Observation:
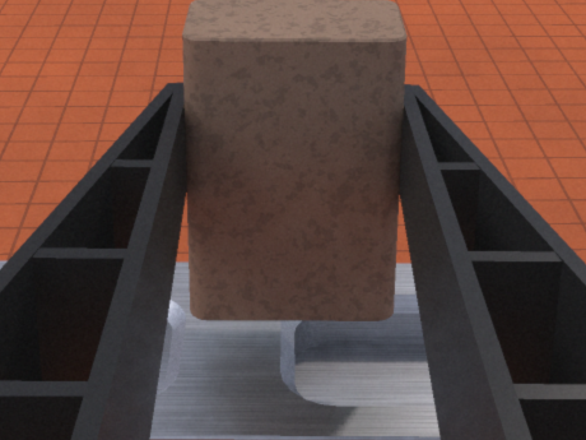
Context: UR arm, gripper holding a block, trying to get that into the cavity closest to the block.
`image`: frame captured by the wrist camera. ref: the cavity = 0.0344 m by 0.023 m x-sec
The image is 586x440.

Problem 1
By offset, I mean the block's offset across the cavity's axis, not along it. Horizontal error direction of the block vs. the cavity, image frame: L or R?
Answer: L
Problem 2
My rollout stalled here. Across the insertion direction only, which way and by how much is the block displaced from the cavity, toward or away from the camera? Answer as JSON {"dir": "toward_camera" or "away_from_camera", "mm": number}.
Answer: {"dir": "away_from_camera", "mm": 1}
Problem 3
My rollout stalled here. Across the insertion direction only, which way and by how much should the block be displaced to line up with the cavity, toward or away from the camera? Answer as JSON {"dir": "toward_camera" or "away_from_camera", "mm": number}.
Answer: {"dir": "toward_camera", "mm": 1}
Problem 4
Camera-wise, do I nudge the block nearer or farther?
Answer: nearer
